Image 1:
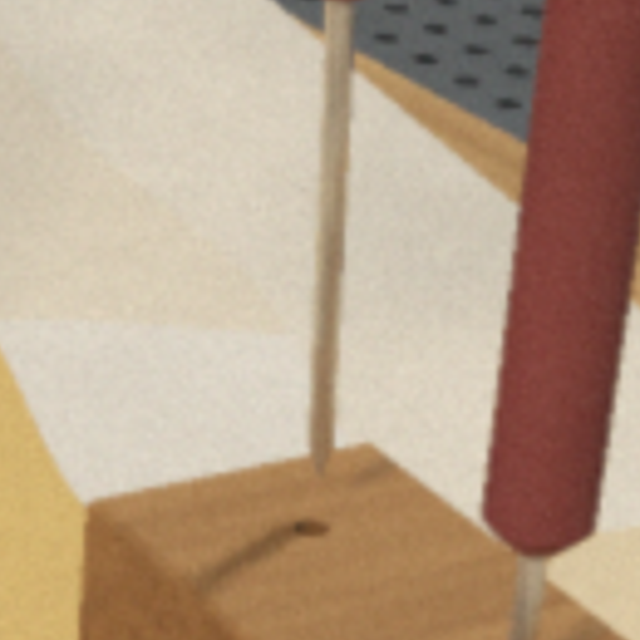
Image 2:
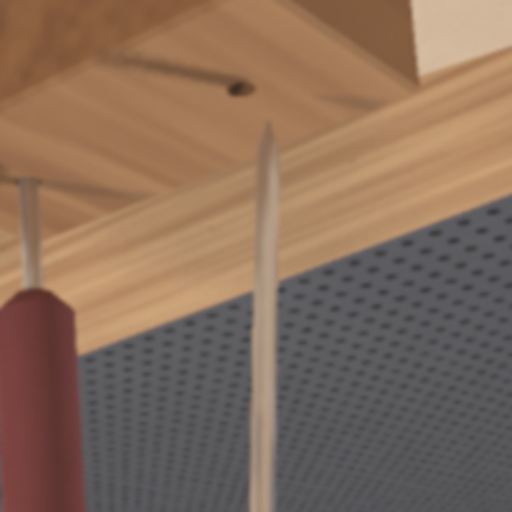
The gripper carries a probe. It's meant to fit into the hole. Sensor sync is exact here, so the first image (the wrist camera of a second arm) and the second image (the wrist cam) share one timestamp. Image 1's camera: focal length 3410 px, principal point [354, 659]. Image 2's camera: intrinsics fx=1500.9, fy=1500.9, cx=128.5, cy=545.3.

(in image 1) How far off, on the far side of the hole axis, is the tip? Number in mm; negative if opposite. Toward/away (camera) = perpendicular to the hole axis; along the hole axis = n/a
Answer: 1.9

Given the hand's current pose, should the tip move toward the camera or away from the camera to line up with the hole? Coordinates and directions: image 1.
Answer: toward

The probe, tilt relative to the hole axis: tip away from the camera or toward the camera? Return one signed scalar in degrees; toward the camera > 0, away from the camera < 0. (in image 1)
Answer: -5

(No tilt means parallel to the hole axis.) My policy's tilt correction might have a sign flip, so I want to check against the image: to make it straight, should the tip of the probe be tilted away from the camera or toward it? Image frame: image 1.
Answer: The tip should be tilted toward the camera.

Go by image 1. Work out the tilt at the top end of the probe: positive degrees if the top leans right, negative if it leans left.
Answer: -3°
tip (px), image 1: [319, 477]
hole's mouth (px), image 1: [311, 528]
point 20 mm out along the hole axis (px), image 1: [340, 246]
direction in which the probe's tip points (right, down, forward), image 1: [-0.04, 0.82, 0.58]
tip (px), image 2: [268, 121]
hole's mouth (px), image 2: [241, 89]
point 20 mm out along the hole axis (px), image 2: [260, 335]
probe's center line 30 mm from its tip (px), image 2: [262, 496]
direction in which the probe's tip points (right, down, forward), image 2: [0.03, -0.97, 0.22]
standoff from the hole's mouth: 2.8 mm
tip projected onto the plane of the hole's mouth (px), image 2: [265, 88]
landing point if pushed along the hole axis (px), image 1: [315, 515]

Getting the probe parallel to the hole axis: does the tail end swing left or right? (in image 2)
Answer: right

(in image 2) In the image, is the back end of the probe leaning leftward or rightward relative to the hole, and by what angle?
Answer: Leftward, 5°

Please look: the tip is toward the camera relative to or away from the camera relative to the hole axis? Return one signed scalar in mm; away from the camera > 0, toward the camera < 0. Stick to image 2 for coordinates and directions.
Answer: 0.2
